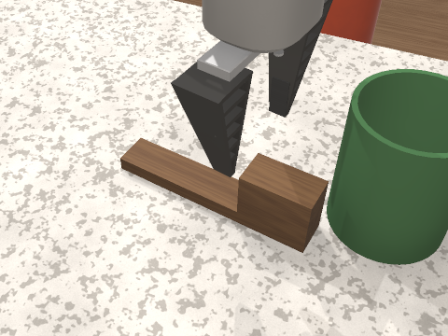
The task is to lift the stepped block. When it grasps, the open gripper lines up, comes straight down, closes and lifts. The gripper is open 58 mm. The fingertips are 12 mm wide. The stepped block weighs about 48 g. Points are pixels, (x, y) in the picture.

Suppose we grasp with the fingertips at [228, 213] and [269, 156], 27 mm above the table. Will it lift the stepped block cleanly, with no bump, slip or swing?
Yes.
